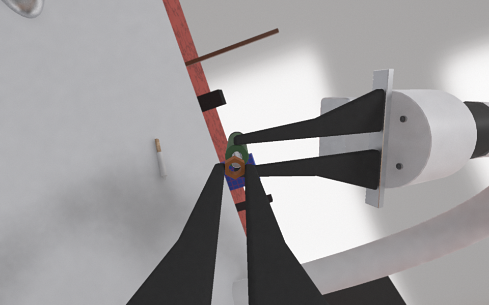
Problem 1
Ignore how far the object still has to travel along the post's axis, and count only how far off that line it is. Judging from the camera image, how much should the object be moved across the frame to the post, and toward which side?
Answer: 1.2 mm toward the right

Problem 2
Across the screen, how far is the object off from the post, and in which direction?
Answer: 1.2 mm to the left
